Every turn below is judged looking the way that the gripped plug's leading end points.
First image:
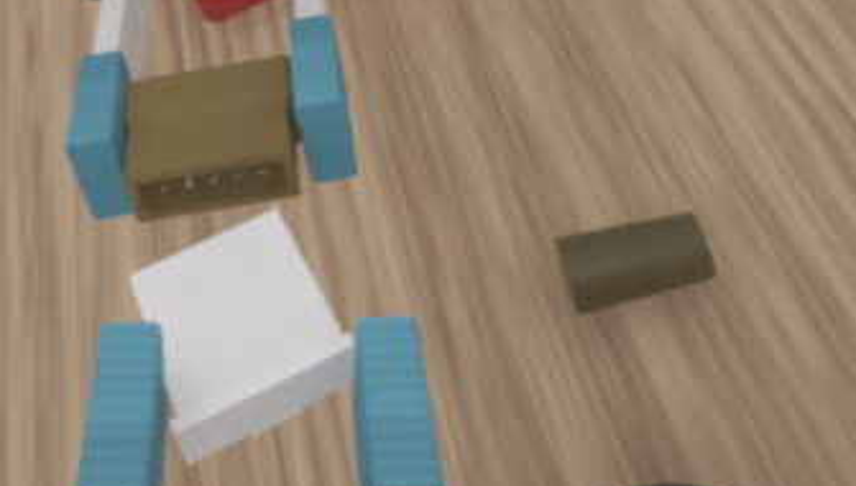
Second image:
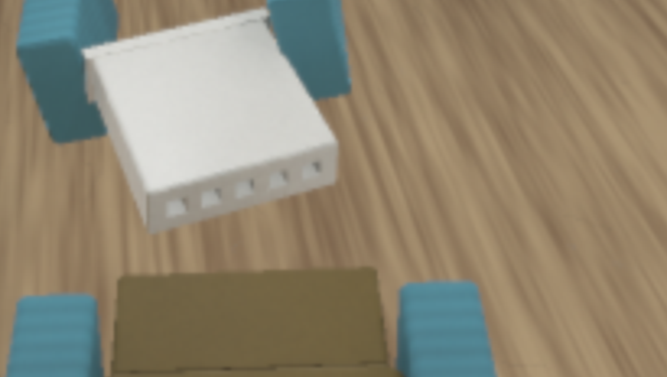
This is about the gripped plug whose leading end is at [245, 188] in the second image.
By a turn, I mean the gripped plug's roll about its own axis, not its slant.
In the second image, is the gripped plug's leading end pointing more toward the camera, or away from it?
toward
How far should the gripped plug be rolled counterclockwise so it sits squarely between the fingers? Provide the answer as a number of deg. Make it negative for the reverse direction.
-13
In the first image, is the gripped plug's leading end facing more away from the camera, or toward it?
away
